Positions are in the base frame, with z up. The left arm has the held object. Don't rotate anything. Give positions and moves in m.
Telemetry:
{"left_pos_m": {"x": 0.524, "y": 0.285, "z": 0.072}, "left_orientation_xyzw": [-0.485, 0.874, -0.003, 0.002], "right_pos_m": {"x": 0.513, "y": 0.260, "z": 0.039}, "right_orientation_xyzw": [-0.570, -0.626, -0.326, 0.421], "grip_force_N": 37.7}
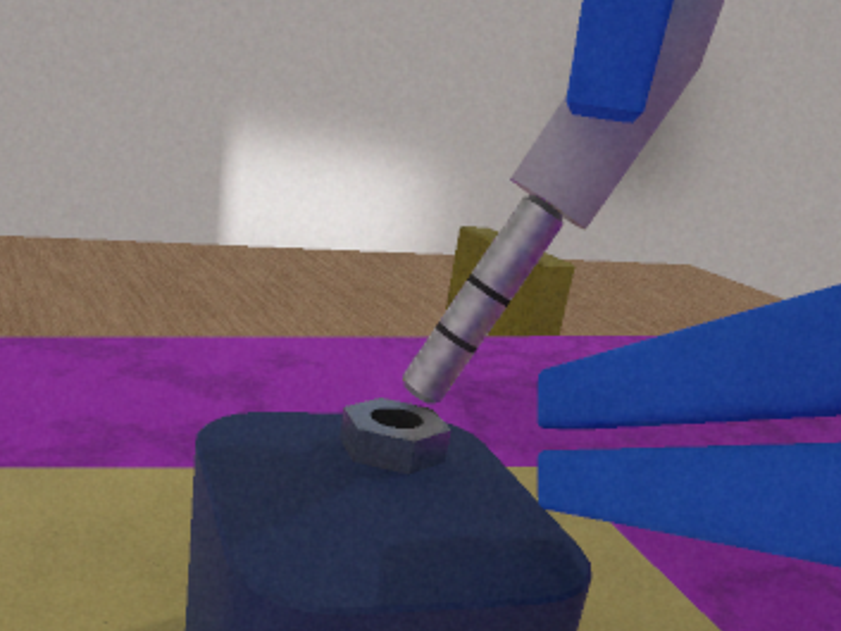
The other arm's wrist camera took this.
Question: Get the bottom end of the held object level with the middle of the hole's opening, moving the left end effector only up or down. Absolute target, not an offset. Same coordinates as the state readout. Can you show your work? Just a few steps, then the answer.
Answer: Now at {"x": 0.524, "y": 0.285, "z": 0.072}
Move by {"x": 0.000, "y": 0.000, "z": -0.001}
x: 0.524 + 0.000 = 0.524
y: 0.285 + 0.000 = 0.285
z: 0.072 - 0.001 = 0.071
Answer: {"x": 0.524, "y": 0.285, "z": 0.071}
